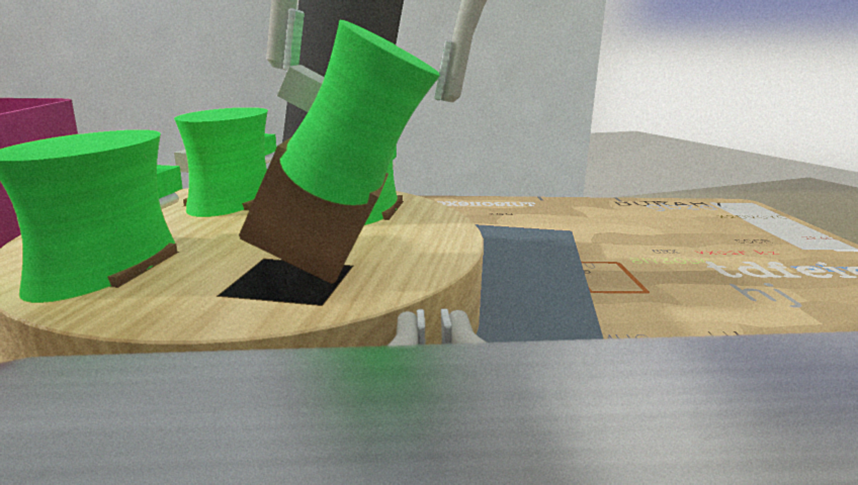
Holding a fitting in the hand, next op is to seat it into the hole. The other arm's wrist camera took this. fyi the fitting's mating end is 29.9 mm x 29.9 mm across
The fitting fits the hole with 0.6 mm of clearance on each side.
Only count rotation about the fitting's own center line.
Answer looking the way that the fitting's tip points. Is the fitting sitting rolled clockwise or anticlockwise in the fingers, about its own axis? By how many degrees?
0°
